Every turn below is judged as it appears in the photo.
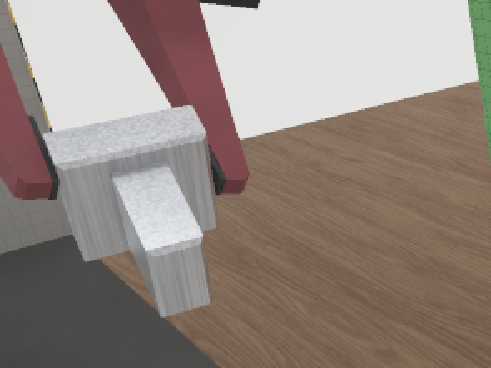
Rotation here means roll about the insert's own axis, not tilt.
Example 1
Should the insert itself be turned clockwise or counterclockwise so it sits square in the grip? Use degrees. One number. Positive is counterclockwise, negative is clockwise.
-18
